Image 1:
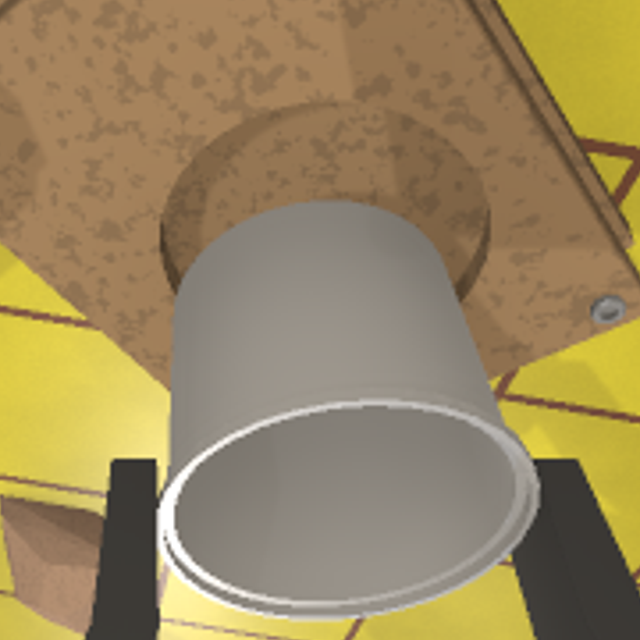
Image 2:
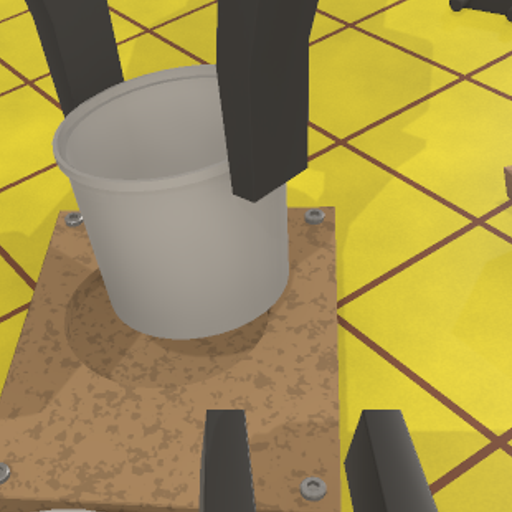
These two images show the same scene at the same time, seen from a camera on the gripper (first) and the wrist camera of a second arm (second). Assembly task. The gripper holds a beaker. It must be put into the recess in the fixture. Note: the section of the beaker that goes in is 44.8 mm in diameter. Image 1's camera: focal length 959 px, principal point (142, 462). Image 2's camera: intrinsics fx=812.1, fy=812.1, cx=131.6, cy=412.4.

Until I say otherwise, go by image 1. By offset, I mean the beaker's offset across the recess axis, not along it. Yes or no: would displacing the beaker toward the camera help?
Yes
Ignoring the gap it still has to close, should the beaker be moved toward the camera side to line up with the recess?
Yes
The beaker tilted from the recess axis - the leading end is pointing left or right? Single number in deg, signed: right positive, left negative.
-7.0
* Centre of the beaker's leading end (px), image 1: (308, 314)
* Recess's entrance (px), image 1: (319, 249)
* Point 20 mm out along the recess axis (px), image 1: (318, 337)
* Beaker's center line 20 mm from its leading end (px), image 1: (323, 403)
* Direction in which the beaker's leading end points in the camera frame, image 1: [0.00, -0.78, 0.63]
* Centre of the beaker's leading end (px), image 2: (197, 280)
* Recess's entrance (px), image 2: (165, 310)
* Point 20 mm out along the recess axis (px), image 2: (157, 247)
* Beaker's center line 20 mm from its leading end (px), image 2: (185, 210)
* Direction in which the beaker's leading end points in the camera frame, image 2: [0.20, 0.70, 0.69]
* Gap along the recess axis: 2.9 mm
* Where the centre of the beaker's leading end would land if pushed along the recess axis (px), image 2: (198, 288)
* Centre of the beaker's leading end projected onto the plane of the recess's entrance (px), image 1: (309, 302)
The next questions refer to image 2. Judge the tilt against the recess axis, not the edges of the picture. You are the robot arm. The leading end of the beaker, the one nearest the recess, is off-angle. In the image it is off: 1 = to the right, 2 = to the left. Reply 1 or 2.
1
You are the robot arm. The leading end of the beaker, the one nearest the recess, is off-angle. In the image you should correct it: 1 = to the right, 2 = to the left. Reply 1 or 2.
2
